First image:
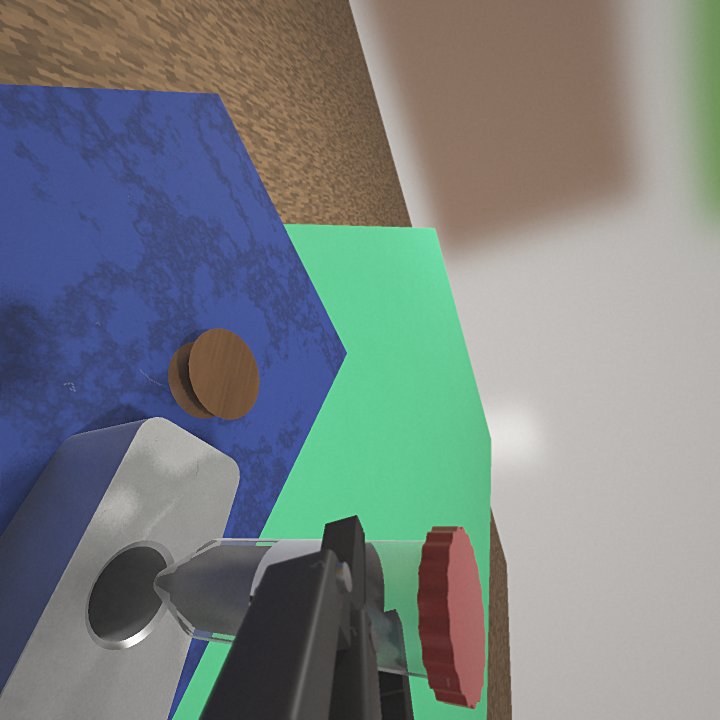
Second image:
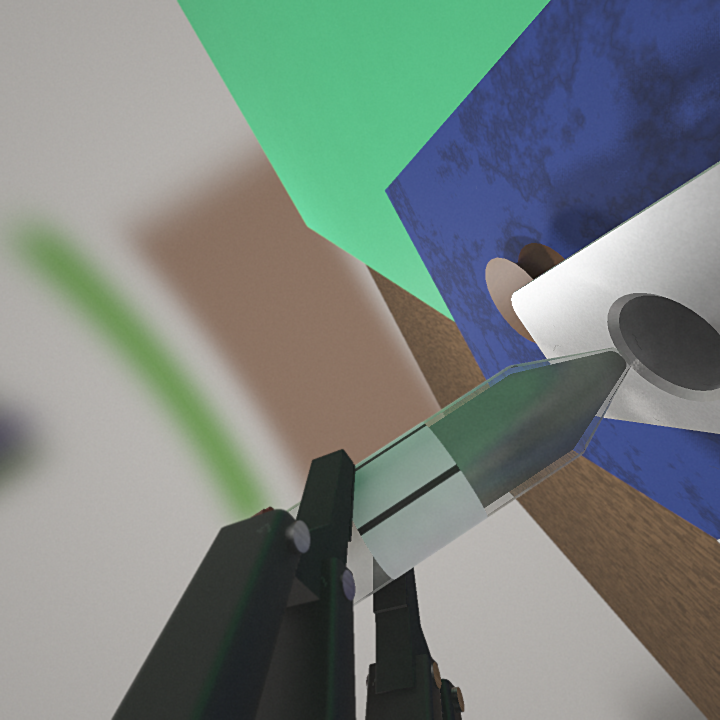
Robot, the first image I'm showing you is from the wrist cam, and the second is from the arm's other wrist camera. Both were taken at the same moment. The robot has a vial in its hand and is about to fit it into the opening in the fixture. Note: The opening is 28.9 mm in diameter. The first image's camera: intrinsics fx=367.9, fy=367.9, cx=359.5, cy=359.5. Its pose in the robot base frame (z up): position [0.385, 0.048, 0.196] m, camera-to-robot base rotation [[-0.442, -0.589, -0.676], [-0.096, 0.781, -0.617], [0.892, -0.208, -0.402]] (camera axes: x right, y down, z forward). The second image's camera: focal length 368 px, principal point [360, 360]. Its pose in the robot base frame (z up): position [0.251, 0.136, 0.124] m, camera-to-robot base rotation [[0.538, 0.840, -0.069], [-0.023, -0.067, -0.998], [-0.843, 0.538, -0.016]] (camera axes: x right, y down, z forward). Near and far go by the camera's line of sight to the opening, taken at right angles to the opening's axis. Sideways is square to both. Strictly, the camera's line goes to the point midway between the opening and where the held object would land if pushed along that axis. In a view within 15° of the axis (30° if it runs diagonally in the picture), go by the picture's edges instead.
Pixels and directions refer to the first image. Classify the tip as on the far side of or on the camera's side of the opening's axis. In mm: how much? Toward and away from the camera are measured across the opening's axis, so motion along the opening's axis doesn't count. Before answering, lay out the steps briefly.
The first image: tip at [162, 581], opening at [135, 591]
The second image: tip at [618, 358], opening at [662, 347]
Let g be the gap along the axis, d the offset away from the first image's camera, and s the offset downward in the first image
s ≈ -3.6 mm
In the first image it looks 7.4 mm out along the axis: 0.59 g + 0.81 d + 0.01 s = 7.4
In the second image it looks 8.8 mm out along the axis: 0.83 g - 0.13 d - 0.55 s = 8.8
Solving: g = 8.7 mm, d = 2.9 mm
Answer: 2.9 mm to the far side
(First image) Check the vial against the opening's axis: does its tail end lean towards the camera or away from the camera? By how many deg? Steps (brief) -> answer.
If it were straight, the vial would be seen about 38° from end-on
It's seen about 38° from end-on
Its tail end leans 38 - 38 = 0°
Answer: 0°
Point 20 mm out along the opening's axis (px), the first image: [174, 594]
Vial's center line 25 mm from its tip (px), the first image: [213, 585]
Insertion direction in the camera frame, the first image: [-0.89, 0.21, 0.40]
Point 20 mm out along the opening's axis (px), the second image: [598, 389]
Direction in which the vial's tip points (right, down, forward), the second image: [0.84, -0.54, 0.04]
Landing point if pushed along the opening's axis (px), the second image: [645, 341]
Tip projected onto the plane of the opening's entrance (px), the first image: [146, 580]
